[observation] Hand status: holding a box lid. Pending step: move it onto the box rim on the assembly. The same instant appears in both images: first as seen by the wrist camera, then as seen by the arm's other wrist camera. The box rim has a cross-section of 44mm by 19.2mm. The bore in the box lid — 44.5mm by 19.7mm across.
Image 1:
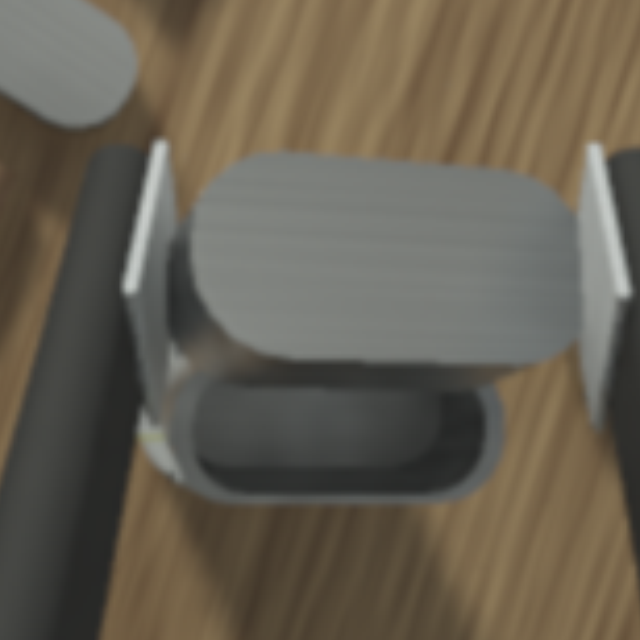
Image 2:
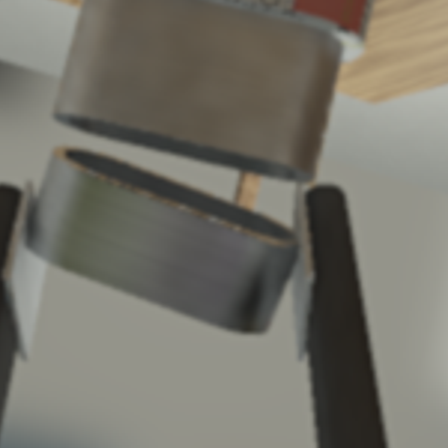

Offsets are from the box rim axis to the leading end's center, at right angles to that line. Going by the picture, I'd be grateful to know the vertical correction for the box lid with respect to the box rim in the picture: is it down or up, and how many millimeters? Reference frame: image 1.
Down, 17.4 mm
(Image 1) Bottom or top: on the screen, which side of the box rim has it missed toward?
top
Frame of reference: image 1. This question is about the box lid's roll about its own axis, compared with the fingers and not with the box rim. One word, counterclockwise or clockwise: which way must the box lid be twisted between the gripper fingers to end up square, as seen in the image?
clockwise
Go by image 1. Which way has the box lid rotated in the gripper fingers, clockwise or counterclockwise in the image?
Counterclockwise
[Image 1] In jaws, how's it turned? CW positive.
-3°
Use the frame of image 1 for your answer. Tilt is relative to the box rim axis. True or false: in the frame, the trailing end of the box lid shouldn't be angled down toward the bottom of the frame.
False
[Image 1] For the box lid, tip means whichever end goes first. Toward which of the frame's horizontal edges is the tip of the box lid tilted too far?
Toward the bottom edge
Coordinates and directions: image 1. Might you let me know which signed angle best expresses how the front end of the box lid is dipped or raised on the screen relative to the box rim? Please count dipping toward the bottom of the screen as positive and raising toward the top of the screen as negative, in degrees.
+17°
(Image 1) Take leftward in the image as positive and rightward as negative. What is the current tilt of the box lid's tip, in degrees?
8°
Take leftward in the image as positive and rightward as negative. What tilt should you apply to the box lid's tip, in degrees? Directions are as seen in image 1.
-8°
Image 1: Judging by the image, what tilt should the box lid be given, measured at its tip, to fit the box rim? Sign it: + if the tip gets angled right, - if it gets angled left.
8°
